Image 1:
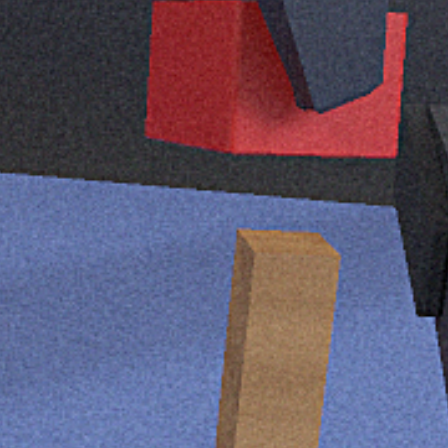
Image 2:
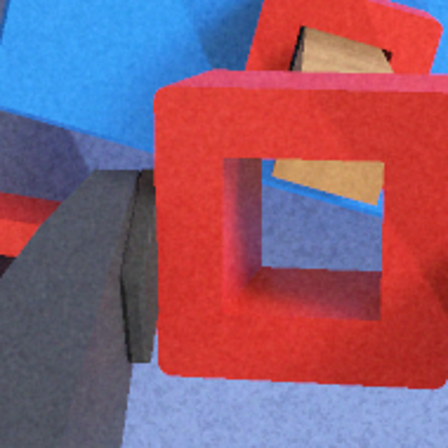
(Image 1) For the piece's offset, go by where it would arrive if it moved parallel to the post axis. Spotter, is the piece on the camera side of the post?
Yes

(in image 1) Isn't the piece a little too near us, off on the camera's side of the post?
Yes

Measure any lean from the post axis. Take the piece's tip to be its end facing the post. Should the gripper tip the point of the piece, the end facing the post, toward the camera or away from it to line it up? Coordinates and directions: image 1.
Away from it

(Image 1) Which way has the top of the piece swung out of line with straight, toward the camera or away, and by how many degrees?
Away from the camera, 8°

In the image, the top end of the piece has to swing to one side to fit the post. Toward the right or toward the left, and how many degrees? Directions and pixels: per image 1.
Toward the right, 2°

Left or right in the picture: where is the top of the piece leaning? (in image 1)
Left

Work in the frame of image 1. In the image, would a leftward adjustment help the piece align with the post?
No

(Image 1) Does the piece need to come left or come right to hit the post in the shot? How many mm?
Right, 3.8 mm

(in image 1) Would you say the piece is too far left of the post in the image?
Yes
